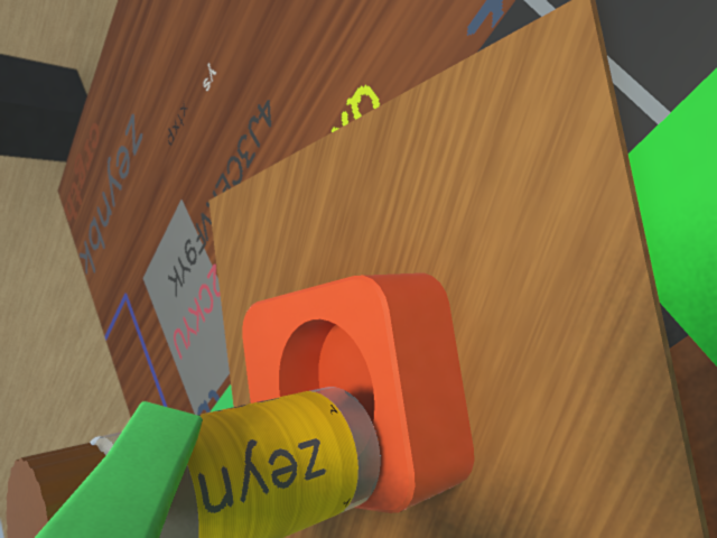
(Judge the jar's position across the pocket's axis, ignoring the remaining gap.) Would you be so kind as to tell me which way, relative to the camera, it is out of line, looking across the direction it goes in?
Toward the camera
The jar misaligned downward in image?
Yes
